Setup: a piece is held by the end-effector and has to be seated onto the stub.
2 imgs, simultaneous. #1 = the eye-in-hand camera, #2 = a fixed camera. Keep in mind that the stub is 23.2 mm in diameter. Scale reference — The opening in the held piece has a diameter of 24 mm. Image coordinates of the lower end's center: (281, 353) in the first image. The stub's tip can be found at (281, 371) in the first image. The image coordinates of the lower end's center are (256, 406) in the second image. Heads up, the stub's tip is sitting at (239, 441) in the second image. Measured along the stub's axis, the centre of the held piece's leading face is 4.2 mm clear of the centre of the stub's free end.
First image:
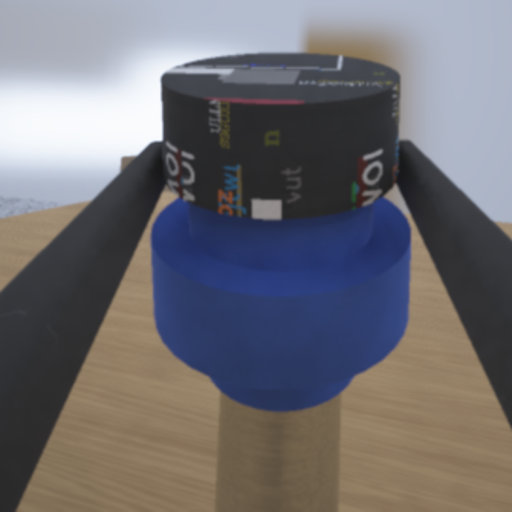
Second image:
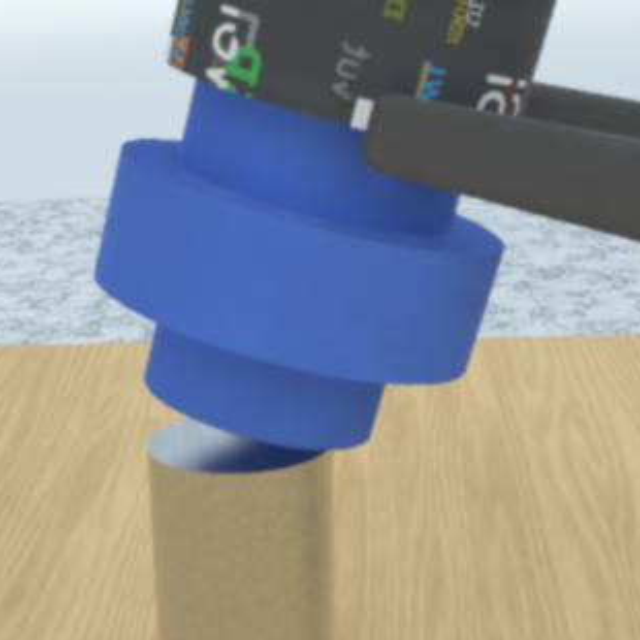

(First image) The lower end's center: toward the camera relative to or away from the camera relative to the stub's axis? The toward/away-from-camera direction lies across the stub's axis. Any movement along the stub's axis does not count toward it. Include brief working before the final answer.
The first image: lower end at (281, 353), stub at (281, 371)
The second image: lower end at (256, 406), stub at (239, 441)
Let g be the gap along the axis, d the offset away from the first image's camera, and s the offset to the right in the first image
s ≈ 0.0 mm
In the first image it looks 3.0 mm out along the axis: 0.92 g + 0.38 d = 3.0
In the second image it looks 2.3 mm across the axis (right is positive): -0.97 d - 0.23 s = 2.3
Solving: g = 4.2 mm, d = -2.4 mm
Final answer: toward

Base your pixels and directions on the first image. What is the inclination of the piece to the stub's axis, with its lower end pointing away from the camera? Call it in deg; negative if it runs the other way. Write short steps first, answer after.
If it were straight, the piece would be seen about 69° from end-on
It's seen about 53° from end-on
Its back end leans 69 - 53 = 16° toward the camera, so its lower end points away from the camera
Final answer: 16

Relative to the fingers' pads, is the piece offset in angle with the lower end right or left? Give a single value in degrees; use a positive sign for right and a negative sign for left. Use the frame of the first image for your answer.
0

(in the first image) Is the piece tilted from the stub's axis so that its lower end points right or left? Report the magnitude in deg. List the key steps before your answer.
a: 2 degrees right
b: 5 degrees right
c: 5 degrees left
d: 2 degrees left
Lower end at (281, 353)
50 mm back along its center line: (280, 96)
If it were straight, that would be at (290, 88)
The difference has a component of 9.4 px left
At about 5.37 px/mm, that's 9.4 / 5.37 = 1.8 mm
Its back end leans asin(1.8 / 50) = 2° that way, so its lower end points right
Final answer: a

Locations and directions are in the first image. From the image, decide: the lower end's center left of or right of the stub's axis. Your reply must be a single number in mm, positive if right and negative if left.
0.0

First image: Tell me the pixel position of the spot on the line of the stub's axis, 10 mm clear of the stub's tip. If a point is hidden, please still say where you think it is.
(283, 317)

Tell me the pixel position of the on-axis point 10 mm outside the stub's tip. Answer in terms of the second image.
(237, 363)

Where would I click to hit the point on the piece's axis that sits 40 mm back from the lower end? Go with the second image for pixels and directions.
(344, 76)

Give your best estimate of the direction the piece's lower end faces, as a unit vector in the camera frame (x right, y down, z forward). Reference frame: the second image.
[-0.23, 0.89, 0.40]

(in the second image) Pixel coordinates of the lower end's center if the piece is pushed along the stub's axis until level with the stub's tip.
(257, 439)

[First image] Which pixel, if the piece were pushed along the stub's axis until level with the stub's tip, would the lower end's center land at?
(280, 377)
